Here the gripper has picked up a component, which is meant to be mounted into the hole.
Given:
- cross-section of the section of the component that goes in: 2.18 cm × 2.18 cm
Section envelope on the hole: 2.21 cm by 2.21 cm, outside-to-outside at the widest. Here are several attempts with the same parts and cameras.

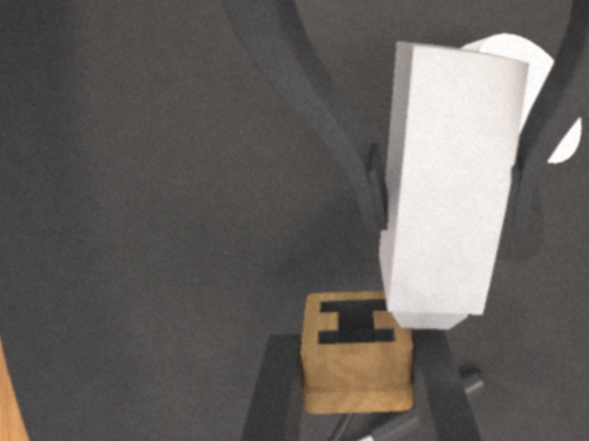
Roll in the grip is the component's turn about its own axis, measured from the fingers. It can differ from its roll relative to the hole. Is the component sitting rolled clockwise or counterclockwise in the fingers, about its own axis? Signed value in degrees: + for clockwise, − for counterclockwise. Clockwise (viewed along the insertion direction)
-10.8

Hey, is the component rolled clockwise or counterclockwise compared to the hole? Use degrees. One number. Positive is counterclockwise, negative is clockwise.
0.5

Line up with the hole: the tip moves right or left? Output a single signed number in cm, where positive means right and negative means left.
-2.0

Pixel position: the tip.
x=421, y=314

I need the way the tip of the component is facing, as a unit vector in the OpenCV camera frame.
[-0.05, 0.82, 0.58]

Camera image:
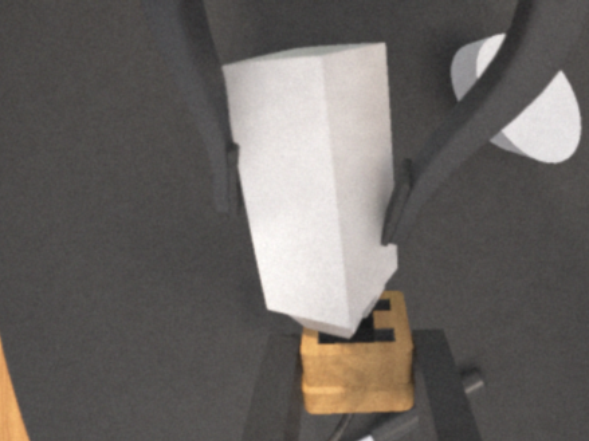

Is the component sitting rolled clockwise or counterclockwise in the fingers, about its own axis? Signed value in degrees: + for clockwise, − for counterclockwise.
24.1

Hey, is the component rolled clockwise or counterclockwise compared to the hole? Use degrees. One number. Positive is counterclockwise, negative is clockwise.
-27.2

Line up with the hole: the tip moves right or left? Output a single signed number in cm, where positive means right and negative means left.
0.5

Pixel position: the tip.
x=339, y=319

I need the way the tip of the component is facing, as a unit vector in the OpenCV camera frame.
[0.08, 0.80, 0.59]

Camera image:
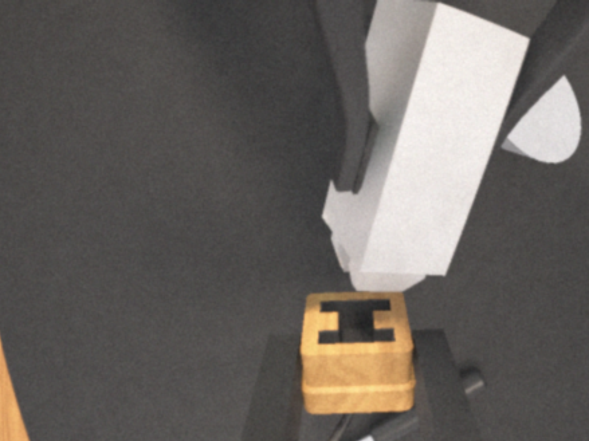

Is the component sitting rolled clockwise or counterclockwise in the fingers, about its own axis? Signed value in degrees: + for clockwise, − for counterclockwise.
0.4

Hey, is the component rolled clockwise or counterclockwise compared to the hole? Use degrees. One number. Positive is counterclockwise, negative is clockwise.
19.3

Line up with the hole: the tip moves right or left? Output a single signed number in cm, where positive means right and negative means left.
-0.5

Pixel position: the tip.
x=370, y=277

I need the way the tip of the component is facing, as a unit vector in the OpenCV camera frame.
[-0.24, 0.80, 0.55]

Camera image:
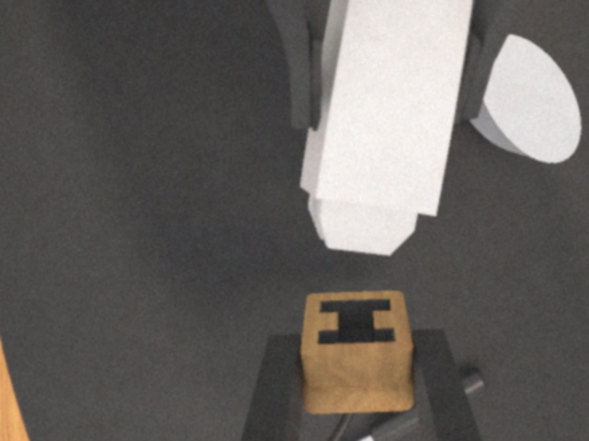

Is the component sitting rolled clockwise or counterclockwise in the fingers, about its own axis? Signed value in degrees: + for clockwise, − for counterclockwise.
-1.9

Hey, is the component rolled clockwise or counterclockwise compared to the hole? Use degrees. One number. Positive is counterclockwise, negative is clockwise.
10.0

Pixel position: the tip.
x=353, y=245

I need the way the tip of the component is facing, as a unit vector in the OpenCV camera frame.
[-0.16, 0.93, 0.32]

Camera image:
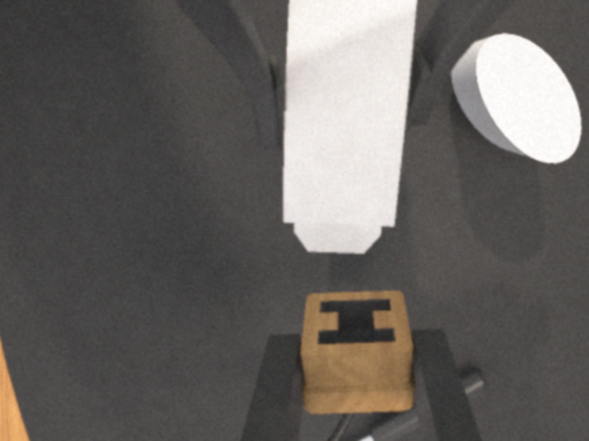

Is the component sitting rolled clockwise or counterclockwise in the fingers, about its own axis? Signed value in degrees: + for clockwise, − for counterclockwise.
12.0

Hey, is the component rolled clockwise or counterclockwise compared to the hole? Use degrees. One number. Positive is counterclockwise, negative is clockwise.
1.7

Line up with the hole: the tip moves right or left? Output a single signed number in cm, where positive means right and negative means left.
0.5

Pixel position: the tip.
x=335, y=241

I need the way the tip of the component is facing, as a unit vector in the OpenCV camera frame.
[-0.07, 0.83, 0.55]
